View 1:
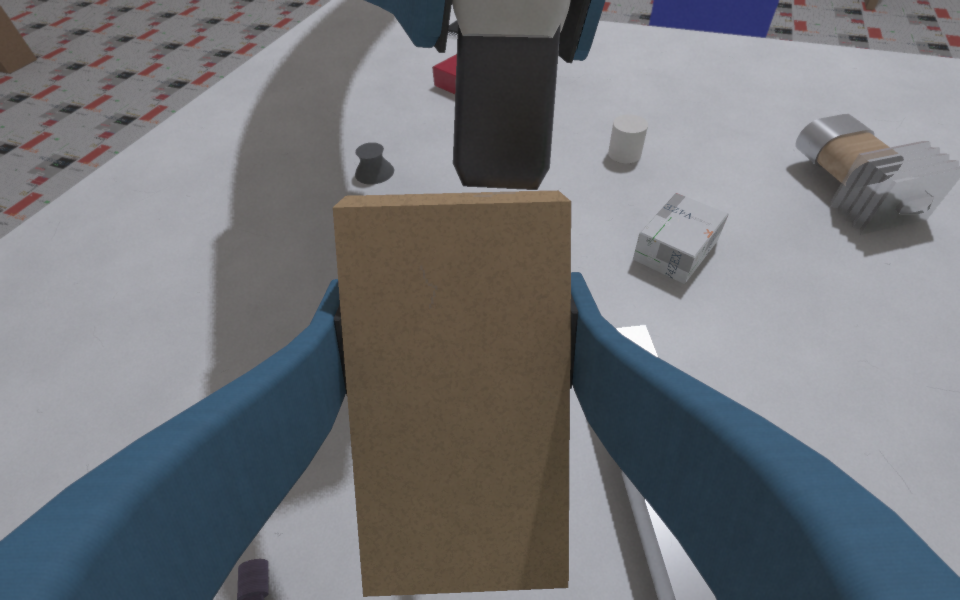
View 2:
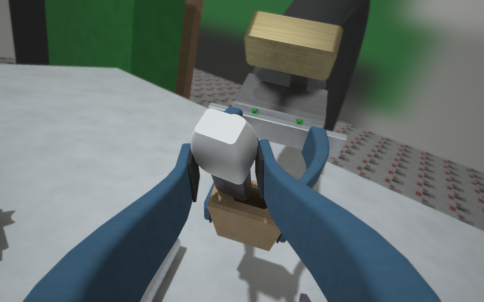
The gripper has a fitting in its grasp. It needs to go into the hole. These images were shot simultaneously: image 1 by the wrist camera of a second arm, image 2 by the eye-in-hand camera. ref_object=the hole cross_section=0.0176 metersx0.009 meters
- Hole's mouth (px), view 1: (449, 193)
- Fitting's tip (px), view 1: (500, 188)
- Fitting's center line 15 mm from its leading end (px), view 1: (505, 97)
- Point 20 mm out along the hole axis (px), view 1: (445, 71)
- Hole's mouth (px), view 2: (251, 196)
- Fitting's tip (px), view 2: (234, 190)
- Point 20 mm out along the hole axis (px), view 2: (253, 180)
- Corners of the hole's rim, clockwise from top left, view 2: (236, 183), (271, 192), (267, 210), (231, 199)
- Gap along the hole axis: 0.7 mm
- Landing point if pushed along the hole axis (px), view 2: (234, 191)
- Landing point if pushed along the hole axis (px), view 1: (500, 192)
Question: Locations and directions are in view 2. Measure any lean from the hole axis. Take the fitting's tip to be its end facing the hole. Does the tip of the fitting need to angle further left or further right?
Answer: Further left
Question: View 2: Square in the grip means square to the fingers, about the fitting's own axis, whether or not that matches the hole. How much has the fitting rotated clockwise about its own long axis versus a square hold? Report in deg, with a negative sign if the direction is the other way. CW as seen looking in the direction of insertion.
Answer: 28.2
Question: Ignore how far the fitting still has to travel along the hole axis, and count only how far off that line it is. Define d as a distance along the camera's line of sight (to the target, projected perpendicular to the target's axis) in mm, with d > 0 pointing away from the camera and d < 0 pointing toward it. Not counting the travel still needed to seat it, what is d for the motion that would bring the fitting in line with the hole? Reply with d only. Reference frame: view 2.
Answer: -2.2
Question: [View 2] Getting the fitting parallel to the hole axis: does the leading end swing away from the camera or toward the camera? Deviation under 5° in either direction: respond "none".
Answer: none
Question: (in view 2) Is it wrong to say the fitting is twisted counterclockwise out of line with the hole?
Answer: Yes
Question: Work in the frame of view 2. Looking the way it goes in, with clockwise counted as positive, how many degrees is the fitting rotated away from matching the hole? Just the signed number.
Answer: +7.8
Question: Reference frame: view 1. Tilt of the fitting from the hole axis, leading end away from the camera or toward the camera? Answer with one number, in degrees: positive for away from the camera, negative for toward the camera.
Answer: 1.2
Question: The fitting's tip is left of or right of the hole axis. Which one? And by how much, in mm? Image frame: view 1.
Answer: 8.8 mm right
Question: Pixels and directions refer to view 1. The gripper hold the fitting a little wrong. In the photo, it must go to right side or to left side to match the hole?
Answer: Left side
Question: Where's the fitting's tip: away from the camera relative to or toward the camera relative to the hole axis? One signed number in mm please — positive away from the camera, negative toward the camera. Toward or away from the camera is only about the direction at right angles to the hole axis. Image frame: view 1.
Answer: 0.2
